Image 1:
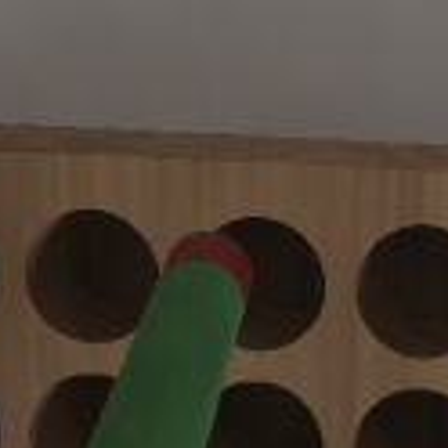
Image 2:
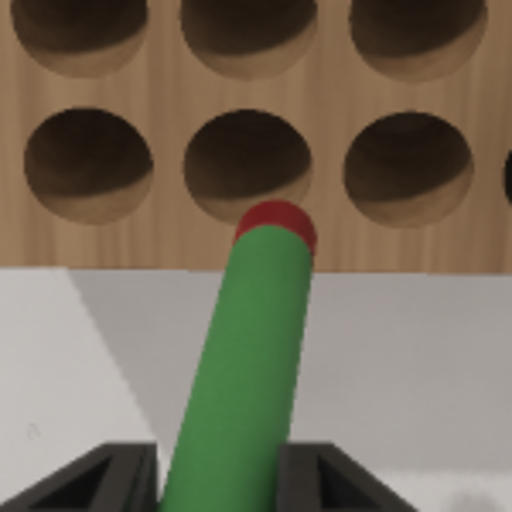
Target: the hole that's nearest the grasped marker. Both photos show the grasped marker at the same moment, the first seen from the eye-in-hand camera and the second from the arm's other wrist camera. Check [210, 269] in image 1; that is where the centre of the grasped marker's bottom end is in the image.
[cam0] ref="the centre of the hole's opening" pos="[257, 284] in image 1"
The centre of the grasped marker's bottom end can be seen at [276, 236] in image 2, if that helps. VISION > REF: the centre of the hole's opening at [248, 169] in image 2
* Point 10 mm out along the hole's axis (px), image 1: [246, 296]
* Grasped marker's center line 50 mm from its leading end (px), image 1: [154, 427]
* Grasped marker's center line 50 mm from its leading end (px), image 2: [247, 376]
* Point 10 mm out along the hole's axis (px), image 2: [246, 202]
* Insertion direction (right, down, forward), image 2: [0.02, -0.59, 0.81]
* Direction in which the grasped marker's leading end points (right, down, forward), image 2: [0.08, -0.42, 0.90]
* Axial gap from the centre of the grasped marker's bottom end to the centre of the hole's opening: 13 mm
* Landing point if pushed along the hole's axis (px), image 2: [277, 193]
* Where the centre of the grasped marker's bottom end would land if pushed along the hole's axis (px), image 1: [226, 255]
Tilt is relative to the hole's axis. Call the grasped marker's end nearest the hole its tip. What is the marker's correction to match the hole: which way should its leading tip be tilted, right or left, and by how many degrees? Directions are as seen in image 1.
Right, 3 degrees
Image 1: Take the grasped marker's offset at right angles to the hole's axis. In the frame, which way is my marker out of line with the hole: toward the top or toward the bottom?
top
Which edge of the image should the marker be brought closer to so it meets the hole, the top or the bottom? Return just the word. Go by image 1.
bottom
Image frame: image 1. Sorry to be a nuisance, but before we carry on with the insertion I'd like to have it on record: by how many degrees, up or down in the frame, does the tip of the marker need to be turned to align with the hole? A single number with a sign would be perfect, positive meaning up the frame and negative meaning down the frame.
-11°
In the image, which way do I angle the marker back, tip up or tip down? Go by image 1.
Tip down
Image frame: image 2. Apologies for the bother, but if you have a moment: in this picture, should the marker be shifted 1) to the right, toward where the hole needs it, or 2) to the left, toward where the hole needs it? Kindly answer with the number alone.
2
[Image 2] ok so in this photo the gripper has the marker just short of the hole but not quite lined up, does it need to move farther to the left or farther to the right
farther to the left
